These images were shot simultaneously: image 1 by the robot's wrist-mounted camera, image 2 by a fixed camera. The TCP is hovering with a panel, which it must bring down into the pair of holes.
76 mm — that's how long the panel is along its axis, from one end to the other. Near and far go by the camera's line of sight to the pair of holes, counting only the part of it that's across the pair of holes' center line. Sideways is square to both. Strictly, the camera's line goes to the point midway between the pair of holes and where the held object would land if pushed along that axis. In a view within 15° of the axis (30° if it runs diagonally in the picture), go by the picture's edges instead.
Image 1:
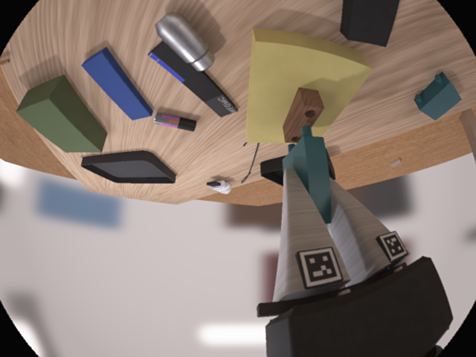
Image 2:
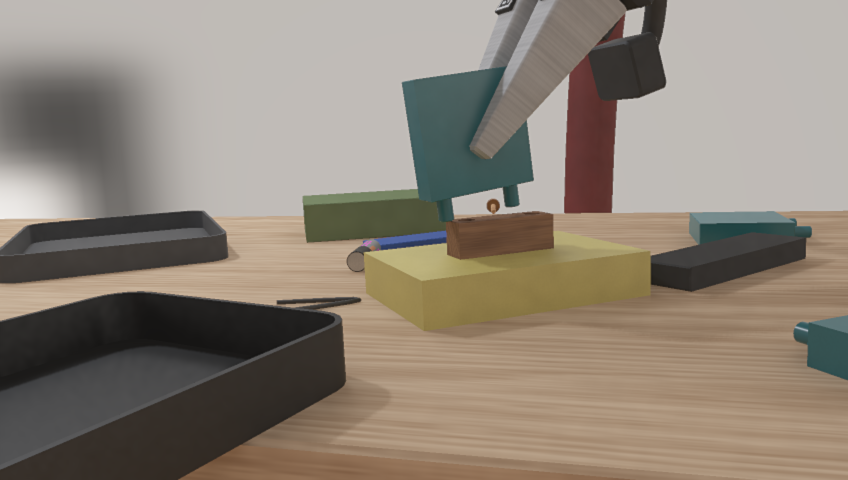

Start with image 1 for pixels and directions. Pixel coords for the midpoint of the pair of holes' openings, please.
[302, 127]
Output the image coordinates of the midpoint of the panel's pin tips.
[298, 137]
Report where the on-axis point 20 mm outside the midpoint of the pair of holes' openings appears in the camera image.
[306, 148]
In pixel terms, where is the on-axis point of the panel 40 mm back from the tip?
[302, 179]
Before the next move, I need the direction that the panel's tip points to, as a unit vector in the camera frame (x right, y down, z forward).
[-0.01, -0.98, 0.17]
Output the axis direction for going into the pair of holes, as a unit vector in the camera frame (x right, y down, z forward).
[-0.01, -0.96, 0.28]
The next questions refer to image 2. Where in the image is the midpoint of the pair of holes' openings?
[499, 216]
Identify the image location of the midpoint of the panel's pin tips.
[480, 213]
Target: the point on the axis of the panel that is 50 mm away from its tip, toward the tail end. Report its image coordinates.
[467, 122]
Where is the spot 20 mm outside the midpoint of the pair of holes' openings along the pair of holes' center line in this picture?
[498, 180]
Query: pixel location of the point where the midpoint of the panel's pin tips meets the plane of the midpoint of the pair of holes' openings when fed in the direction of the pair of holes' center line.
[480, 218]
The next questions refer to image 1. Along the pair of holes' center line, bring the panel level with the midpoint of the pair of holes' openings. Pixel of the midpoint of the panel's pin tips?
[297, 134]
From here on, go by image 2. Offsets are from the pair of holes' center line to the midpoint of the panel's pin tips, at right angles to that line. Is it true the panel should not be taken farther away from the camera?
No
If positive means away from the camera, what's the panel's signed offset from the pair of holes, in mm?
-4.7 mm
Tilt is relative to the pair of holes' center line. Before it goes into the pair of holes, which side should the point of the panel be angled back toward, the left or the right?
It should be angled back toward the left.
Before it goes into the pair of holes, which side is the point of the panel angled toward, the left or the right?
It's angled toward the right.
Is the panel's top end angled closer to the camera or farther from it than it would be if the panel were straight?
It's angled closer to the camera.
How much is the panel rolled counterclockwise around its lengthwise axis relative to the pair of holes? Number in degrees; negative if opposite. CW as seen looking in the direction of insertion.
0
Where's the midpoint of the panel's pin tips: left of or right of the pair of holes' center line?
left
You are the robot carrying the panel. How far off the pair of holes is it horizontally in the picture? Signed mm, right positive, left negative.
-10.7 mm
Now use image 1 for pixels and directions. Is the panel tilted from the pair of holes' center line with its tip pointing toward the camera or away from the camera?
toward
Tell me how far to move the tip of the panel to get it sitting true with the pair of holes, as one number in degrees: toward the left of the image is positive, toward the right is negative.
2°
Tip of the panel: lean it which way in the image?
Left
